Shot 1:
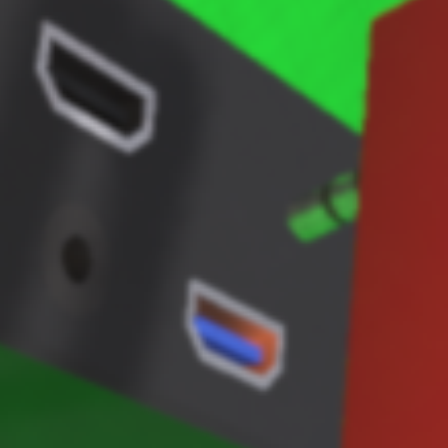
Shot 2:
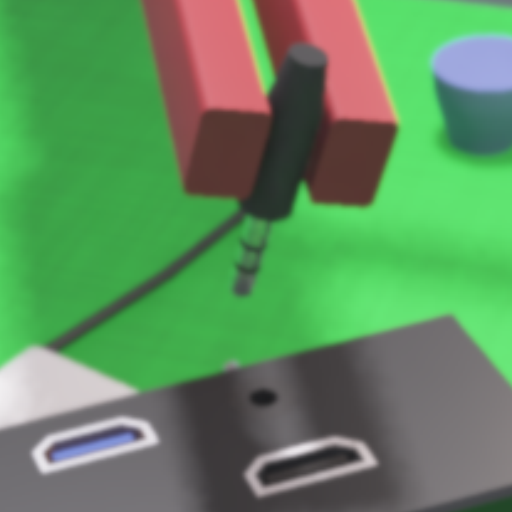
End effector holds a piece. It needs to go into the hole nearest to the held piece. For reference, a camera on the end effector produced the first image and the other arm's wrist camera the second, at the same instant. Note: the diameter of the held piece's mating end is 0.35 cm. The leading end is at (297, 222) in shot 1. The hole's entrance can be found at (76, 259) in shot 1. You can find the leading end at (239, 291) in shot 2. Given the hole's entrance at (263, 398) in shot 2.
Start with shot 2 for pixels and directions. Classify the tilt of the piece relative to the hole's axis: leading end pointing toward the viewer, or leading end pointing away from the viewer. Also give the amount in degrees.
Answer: away, 4°
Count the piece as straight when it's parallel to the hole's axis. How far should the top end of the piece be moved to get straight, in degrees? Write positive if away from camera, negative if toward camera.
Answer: +4°
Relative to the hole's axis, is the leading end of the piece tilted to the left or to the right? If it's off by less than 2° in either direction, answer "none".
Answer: left
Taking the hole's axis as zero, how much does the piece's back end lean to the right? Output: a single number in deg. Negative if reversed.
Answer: 14
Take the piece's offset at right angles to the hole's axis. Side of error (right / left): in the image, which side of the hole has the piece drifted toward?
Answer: Left
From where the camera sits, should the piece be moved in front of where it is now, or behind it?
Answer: behind
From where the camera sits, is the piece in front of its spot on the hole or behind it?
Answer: in front
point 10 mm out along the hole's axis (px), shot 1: (174, 240)
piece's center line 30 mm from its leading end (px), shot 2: (297, 94)
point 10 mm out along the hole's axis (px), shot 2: (263, 338)
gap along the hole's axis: 19 mm
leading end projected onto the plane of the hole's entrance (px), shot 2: (240, 409)
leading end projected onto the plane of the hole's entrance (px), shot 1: (104, 259)
